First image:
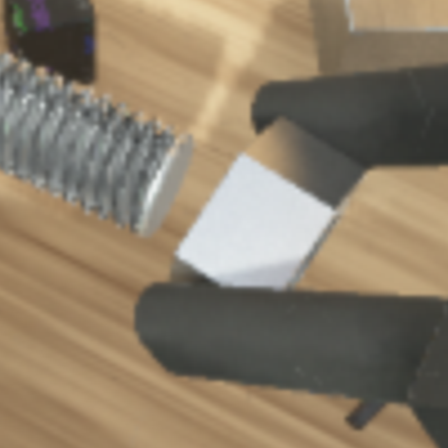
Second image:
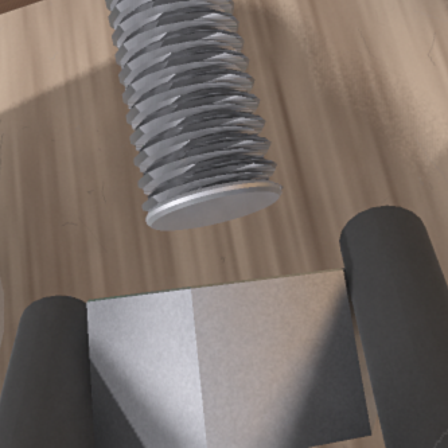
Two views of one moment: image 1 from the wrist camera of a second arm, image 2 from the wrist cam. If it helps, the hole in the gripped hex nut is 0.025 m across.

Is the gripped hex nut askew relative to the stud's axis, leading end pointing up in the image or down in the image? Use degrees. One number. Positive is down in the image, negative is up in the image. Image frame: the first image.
-8
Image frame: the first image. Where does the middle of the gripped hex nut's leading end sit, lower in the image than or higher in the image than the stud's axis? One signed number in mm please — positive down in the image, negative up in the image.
0.0
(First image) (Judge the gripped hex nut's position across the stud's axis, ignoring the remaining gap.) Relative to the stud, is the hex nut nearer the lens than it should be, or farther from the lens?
Nearer
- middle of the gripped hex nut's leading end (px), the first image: [218, 210]
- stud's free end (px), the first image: [170, 187]
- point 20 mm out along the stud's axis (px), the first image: [259, 228]
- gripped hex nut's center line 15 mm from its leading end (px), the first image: [281, 250]
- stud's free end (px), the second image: [215, 212]
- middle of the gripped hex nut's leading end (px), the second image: [227, 282]
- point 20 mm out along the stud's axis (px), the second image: [244, 343]
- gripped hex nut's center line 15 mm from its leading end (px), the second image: [239, 390]
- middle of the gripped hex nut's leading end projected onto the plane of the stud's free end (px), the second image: [211, 212]
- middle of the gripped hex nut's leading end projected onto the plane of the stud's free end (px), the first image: [169, 187]
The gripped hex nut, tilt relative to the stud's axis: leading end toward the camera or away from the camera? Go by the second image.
toward
